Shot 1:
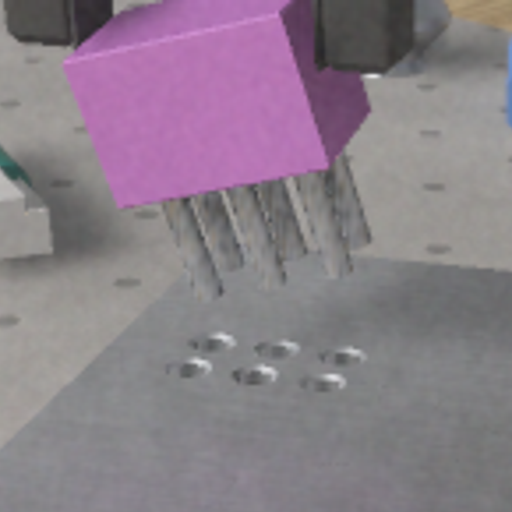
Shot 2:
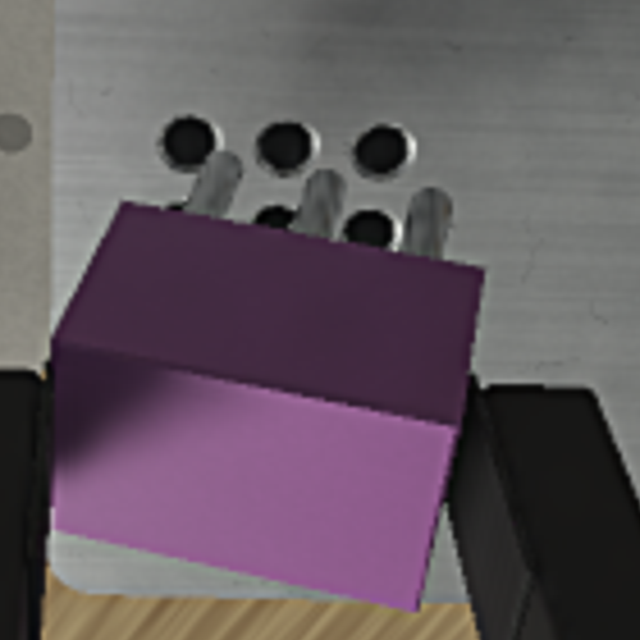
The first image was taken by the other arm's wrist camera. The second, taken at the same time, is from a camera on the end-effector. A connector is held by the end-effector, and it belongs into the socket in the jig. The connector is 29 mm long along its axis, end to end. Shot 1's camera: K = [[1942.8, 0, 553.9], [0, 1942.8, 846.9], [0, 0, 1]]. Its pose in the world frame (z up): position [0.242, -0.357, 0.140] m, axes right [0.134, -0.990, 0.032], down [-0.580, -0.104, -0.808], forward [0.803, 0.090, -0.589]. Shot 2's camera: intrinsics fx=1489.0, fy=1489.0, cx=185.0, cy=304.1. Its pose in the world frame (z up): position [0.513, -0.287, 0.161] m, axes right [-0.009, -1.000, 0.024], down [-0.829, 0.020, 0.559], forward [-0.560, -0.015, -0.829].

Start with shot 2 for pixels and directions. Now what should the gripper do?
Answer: Tilt the connector's tail end 16° to the right, pivoting on its leading end. Shift the connector 2.6 mm to the left and 2.0 mm further from the camera. Then push it straight in.
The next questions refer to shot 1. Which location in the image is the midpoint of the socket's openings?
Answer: (266, 362)
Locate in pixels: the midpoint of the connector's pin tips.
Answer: (285, 269)
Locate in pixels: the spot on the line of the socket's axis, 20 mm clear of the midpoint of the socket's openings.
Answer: (256, 188)
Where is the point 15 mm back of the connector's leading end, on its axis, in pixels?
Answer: (240, 140)
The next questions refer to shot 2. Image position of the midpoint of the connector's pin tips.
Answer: (321, 229)
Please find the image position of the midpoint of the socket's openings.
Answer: (282, 190)
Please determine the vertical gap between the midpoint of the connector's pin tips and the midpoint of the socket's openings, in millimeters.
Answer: 10.2 mm
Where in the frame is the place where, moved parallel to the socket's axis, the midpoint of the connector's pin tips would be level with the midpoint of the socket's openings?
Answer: (308, 165)
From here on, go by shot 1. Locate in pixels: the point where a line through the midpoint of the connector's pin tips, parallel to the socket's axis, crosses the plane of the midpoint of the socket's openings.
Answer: (289, 355)
